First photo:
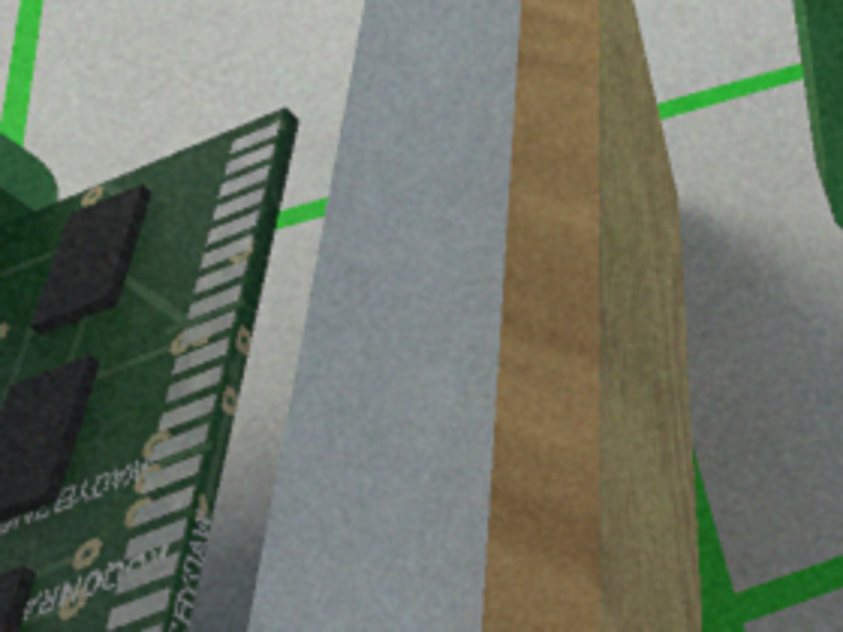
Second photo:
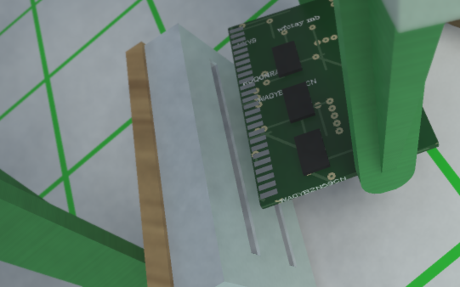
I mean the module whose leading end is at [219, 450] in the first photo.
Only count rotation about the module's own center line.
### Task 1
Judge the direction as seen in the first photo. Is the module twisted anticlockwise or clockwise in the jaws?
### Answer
Clockwise

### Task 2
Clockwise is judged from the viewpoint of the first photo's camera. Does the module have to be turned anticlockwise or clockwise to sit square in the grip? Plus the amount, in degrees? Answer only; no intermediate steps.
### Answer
2° anticlockwise
